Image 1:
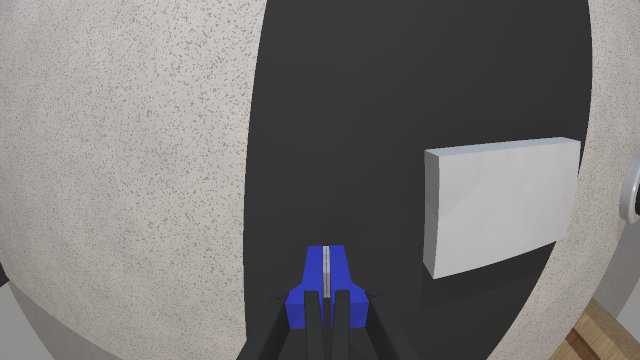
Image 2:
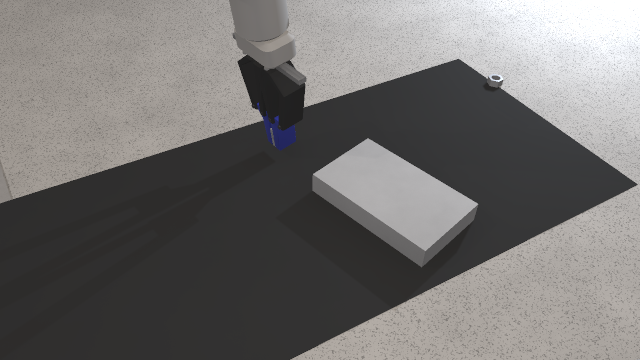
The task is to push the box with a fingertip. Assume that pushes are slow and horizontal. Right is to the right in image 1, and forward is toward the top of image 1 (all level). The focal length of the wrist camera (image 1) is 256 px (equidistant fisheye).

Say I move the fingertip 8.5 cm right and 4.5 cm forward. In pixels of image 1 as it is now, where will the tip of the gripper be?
[465, 188]

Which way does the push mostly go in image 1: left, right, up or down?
right

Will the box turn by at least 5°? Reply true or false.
true

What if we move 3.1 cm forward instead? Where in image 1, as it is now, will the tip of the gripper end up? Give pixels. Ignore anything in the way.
[326, 212]
